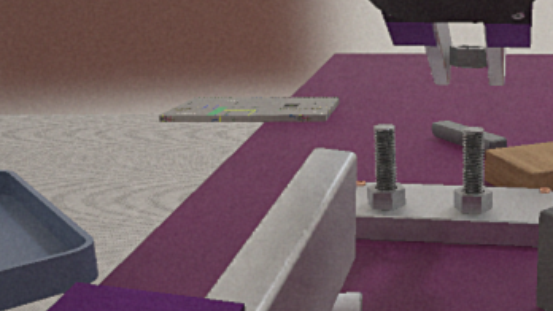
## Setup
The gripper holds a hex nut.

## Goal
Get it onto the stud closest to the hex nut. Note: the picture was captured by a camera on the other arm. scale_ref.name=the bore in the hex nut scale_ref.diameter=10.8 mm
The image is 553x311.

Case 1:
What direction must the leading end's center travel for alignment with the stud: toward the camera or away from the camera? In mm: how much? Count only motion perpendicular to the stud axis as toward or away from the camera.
Can't tell exactly from this view: probably between 2.0 mm toward and 12.0 mm away. I'd look again from closer, or from another side.
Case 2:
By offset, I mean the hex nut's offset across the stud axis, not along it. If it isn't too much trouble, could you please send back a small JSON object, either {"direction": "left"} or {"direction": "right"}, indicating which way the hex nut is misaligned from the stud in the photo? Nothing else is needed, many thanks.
{"direction": "left"}
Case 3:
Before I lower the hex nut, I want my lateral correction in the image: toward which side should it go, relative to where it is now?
The right.
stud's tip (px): (473, 129)
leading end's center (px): (469, 65)
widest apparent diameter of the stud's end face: 21 px
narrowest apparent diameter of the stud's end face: 5 px
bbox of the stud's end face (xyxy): [463, 126, 484, 131]
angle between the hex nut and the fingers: 56 deg
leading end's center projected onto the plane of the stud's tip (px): (468, 129)
